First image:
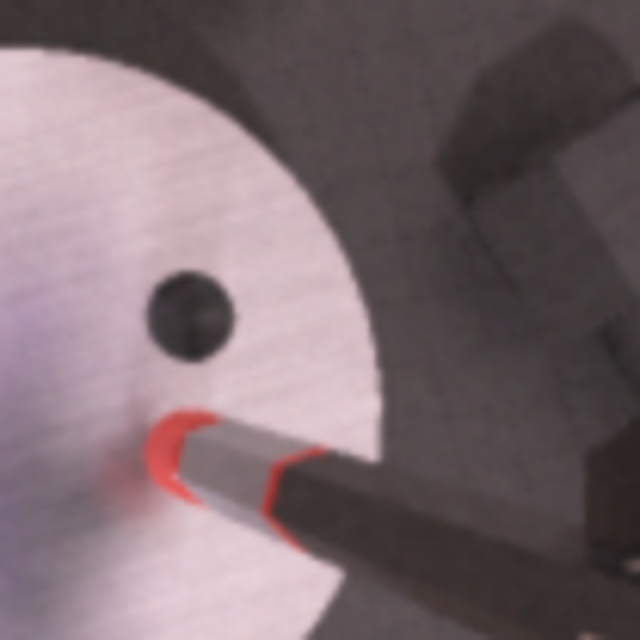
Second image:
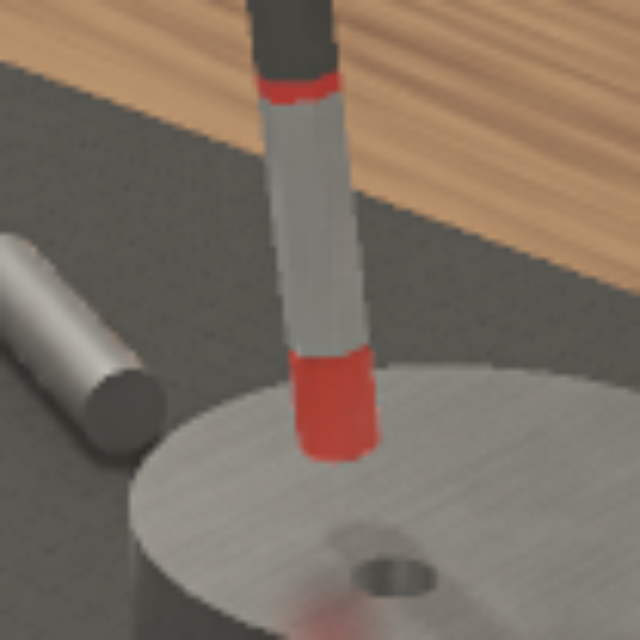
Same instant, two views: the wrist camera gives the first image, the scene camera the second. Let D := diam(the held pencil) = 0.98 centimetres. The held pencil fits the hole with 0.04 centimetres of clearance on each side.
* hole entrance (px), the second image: [395, 577]

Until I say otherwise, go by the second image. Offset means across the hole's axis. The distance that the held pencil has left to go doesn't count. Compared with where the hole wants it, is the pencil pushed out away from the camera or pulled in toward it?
Pushed out

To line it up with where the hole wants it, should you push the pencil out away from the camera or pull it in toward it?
Pull in

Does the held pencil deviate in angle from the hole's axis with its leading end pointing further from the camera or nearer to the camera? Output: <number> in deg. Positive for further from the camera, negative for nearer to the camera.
-4

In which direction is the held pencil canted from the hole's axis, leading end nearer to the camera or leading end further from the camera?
nearer
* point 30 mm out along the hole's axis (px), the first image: [249, 291]
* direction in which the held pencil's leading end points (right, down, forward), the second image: [0.07, 0.86, 0.50]
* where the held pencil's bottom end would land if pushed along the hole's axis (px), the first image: [169, 453]
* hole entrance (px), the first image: [190, 316]
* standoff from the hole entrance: 9.3 mm
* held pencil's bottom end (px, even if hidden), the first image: [186, 451]
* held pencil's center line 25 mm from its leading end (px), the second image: [317, 249]
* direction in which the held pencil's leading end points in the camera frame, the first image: [-0.29, -0.10, 0.95]
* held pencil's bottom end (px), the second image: [340, 450]
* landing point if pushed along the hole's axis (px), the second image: [339, 521]
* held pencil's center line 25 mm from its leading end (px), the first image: [251, 475]

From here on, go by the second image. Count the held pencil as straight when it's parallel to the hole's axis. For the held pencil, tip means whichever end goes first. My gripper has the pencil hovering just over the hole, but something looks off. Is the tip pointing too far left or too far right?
Too far right.

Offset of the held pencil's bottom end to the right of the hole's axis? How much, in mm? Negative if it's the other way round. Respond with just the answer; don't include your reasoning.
-6.8

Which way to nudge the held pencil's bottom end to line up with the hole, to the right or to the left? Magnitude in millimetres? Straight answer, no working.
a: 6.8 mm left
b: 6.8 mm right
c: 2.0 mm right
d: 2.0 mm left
b

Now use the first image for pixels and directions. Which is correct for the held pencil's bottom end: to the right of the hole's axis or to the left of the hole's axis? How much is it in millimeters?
2.4 mm left

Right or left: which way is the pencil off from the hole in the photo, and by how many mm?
Left, 2.4 mm
